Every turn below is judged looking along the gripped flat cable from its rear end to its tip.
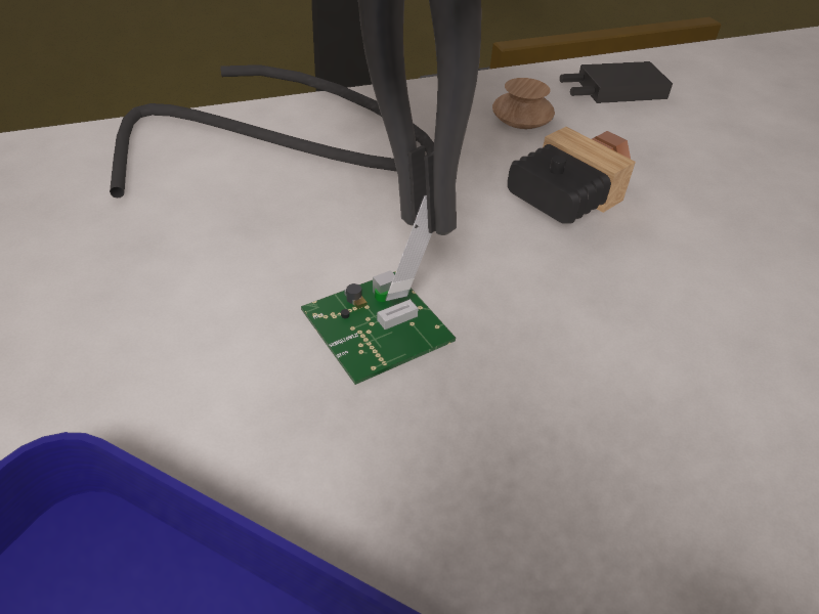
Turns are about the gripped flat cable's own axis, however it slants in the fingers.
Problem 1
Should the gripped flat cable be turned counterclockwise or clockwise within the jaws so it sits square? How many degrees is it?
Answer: counterclockwise, 17 deg
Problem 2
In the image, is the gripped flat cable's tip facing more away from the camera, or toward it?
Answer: away
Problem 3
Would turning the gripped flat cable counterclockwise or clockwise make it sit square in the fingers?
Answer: counterclockwise
